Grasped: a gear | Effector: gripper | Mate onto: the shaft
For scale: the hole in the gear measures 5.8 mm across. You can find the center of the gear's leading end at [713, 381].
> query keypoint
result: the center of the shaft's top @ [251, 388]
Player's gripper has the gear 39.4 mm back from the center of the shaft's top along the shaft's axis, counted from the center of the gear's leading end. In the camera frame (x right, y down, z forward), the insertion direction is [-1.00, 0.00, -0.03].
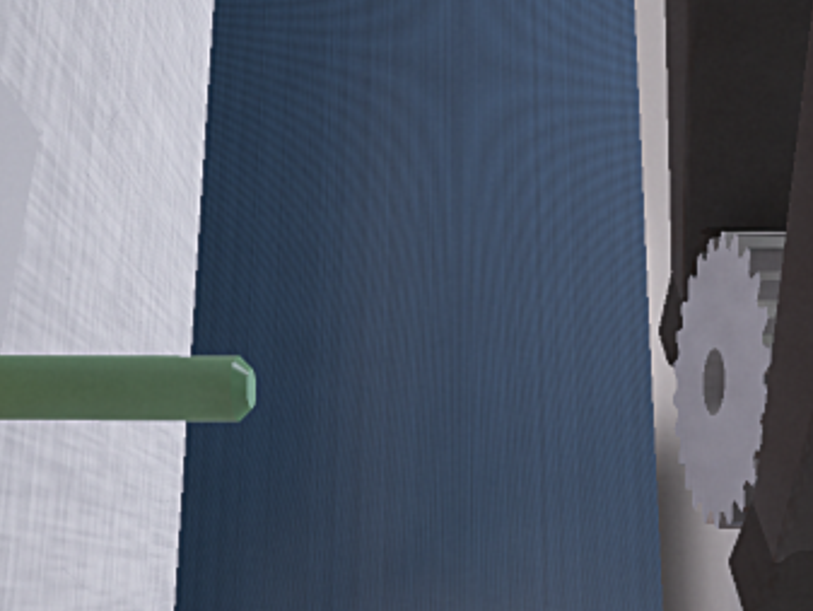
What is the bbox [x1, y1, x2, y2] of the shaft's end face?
[247, 369, 256, 408]

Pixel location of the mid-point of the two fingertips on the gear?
[756, 454]

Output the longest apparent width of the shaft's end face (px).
39

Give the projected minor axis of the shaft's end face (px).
9

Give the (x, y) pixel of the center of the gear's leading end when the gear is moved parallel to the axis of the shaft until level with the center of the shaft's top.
[253, 379]

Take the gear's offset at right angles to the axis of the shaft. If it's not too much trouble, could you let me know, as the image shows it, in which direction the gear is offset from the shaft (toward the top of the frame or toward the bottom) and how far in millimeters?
Toward the top of the frame, 1 mm

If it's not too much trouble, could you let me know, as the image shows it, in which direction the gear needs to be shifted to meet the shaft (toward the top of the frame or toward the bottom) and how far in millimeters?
Toward the bottom of the frame, 1 mm

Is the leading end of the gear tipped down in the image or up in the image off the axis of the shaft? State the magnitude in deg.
0°
